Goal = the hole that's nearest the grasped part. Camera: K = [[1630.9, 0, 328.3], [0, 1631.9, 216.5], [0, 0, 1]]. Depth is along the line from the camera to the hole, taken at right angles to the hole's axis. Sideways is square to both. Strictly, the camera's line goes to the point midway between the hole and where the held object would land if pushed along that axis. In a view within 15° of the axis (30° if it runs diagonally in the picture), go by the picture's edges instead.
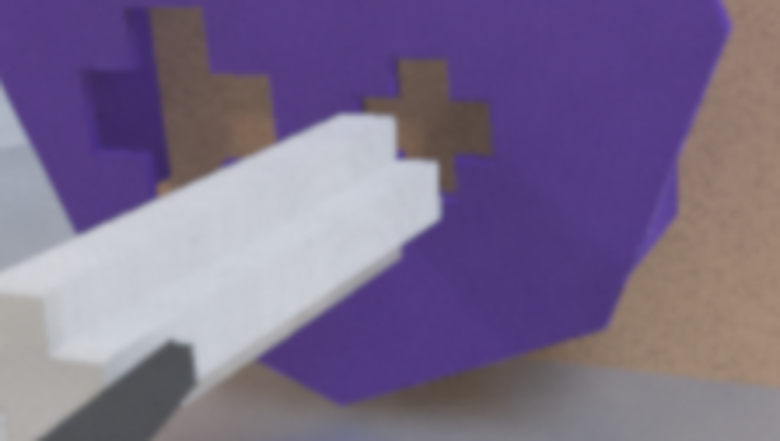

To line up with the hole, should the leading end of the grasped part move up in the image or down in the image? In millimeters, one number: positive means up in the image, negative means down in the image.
2.8
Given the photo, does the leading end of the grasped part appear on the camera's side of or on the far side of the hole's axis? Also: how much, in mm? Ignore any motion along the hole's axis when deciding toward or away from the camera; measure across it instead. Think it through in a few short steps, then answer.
Tip at (374, 184), hole at (423, 129)
Gap along the axis ≈ 18.6 mm
Pushed straight in, it lands at (413, 154)
Its miss has a component of 22.3 px away from the camera
Scale that way ≈ 4.37 px/mm
Offset = 22.3 / 4.37 = 5.1 mm
Final answer: 5.1 mm to the far side
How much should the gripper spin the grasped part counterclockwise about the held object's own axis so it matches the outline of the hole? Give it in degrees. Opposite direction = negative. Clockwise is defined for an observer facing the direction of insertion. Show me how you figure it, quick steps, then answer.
Across its tip, its midline runs from (371, 121) to (377, 247)
Matched to the hole, that would run from (371, 121) to (377, 247)
So it's rolled about 0°
Final answer: 0
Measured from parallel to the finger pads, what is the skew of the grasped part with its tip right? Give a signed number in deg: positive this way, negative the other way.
-1
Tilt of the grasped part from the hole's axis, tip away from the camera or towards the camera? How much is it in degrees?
4° away
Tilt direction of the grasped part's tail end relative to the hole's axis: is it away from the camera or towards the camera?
Towards
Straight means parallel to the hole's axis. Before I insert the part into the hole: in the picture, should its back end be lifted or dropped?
Dropped
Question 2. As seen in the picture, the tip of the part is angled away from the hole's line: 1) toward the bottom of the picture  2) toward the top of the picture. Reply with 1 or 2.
1
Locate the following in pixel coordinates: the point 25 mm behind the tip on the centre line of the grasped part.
(315, 218)
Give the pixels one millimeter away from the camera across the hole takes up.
4.4
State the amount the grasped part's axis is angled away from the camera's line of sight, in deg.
28
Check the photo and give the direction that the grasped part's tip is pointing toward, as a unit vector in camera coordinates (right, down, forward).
[0.44, -0.25, 0.86]
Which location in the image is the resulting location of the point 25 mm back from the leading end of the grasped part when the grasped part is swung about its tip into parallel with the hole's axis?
(314, 231)
